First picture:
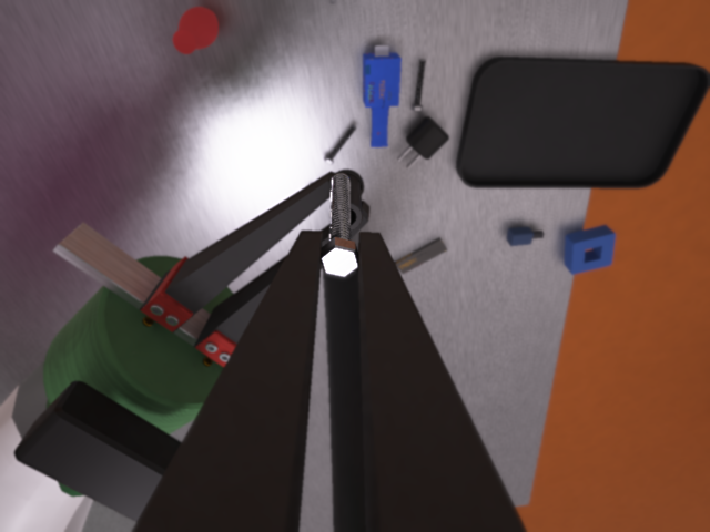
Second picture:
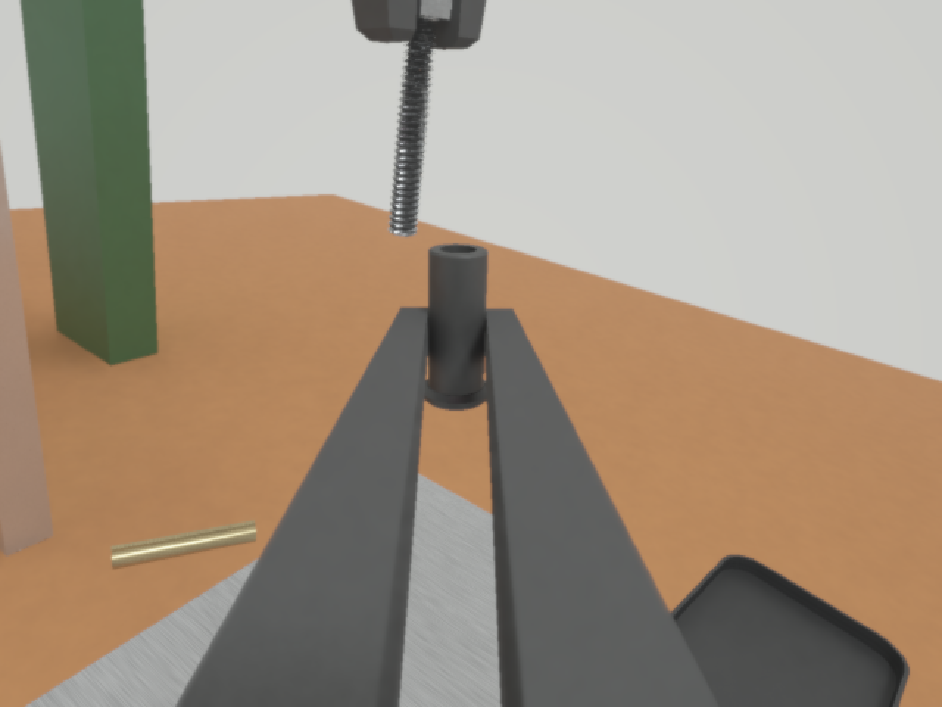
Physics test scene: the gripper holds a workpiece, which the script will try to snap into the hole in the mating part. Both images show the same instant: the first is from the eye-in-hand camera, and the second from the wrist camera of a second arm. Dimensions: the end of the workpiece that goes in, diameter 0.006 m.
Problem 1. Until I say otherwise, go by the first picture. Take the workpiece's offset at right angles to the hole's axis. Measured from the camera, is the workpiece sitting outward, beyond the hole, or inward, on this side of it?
Inward

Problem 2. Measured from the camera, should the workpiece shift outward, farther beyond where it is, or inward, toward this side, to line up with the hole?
Outward

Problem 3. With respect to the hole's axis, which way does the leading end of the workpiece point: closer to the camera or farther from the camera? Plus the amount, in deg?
closer, 9°

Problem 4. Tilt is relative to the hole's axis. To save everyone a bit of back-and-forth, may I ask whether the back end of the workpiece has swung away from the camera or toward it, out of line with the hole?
Away

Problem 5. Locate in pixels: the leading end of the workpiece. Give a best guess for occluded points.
(340,180)

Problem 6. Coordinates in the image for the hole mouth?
(346,217)

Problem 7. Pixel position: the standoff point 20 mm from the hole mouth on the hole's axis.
(346,244)

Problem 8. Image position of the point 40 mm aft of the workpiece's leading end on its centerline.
(340,257)

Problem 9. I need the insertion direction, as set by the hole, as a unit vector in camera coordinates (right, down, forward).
[-0.01, -0.50, 0.86]

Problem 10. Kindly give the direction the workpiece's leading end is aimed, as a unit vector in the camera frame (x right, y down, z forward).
[-0.01, -0.63, 0.77]

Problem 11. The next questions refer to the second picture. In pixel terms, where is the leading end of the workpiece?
(402,232)

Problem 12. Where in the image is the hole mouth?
(458,249)

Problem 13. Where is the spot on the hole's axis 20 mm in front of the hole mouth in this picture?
(460,137)

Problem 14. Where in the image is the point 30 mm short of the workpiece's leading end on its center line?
(417,68)

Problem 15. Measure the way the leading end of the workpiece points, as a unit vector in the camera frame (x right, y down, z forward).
[-0.14, 0.88, 0.46]

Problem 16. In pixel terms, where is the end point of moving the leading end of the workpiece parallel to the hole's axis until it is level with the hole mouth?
(402,239)

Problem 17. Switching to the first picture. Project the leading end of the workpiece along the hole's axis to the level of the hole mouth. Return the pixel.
(340,179)

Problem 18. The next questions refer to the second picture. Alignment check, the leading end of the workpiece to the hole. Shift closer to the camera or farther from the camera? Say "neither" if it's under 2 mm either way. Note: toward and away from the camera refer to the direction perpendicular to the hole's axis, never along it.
closer
